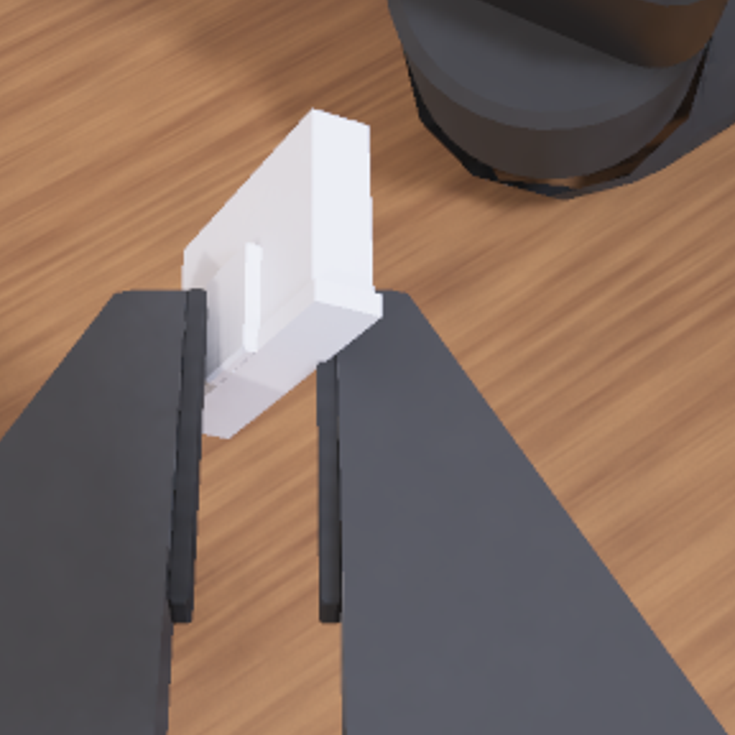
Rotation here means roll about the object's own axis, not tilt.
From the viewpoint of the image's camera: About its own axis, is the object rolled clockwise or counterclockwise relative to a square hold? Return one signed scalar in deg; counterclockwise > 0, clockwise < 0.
-28

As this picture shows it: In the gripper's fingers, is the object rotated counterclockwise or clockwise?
Clockwise
